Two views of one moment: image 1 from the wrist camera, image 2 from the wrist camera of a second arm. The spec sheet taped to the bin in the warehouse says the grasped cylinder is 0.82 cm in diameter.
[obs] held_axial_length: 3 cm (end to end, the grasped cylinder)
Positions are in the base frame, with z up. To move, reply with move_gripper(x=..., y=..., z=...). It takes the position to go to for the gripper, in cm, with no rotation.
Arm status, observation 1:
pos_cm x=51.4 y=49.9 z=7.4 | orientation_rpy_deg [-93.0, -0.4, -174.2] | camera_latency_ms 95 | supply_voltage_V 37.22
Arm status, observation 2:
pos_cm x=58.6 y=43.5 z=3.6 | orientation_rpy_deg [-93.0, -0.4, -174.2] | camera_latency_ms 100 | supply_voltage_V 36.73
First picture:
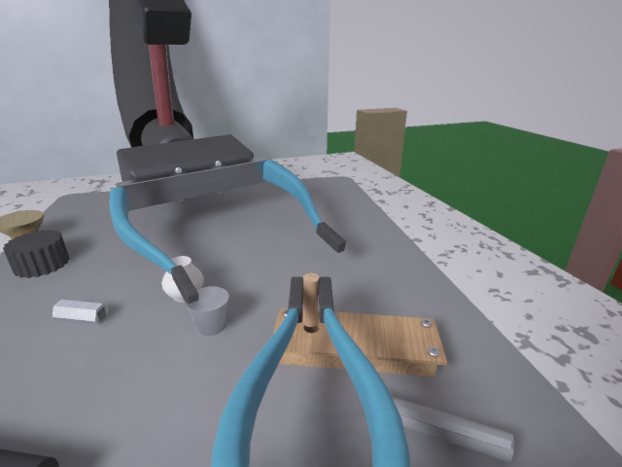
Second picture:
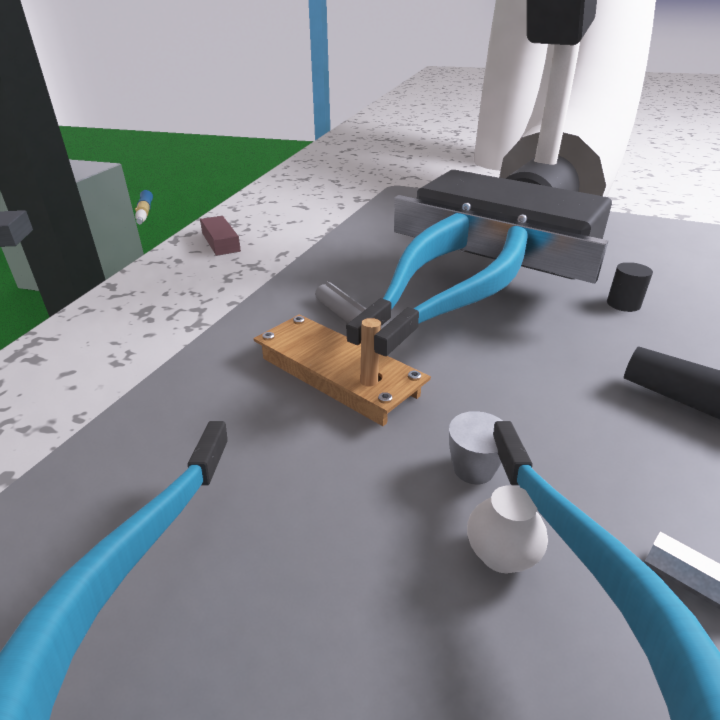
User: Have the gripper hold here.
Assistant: move_gripper(x=58.6, y=43.5, z=3.6)
